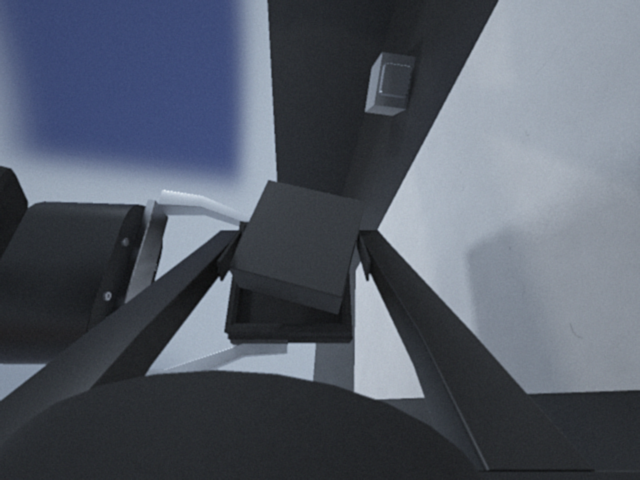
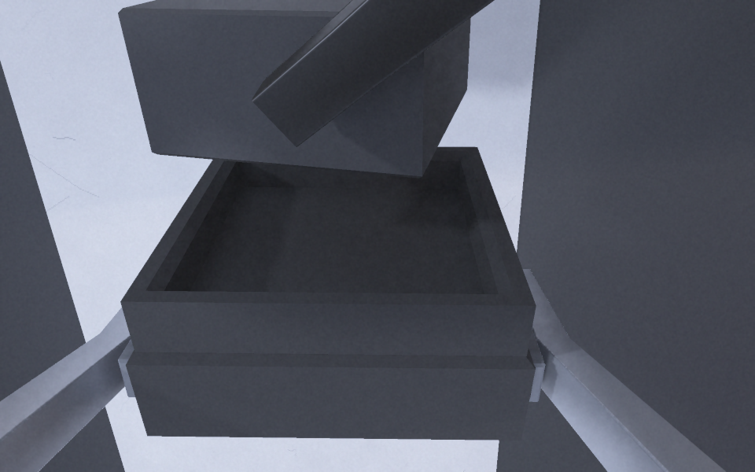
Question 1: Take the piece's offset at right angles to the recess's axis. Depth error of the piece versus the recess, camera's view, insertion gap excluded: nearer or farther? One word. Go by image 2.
farther
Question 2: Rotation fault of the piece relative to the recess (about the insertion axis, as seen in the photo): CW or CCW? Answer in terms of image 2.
CW
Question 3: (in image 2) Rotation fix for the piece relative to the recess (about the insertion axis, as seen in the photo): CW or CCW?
CCW
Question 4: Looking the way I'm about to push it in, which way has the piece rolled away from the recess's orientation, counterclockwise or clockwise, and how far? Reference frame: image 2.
Clockwise, 15°.
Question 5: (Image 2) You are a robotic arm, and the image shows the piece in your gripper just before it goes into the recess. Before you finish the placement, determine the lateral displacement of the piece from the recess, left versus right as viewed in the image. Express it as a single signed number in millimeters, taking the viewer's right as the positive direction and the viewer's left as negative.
-2.0 mm
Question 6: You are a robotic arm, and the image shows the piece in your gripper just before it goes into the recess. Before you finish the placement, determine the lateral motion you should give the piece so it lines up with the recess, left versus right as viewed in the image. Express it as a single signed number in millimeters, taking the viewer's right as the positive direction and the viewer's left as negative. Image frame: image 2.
+2.0 mm
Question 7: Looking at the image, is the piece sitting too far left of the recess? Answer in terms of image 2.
Yes
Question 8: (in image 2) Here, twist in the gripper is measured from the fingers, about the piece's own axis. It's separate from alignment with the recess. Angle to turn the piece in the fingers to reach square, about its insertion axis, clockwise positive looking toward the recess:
-15°
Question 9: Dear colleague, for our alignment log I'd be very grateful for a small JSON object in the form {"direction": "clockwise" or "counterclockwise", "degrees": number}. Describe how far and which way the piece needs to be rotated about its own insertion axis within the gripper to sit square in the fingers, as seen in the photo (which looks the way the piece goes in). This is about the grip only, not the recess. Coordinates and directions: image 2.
{"direction": "counterclockwise", "degrees": 15}
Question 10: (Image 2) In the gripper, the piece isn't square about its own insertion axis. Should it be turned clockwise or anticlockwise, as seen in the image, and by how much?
anticlockwise, 15°
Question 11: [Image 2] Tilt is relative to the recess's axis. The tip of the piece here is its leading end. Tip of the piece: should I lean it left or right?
Left.
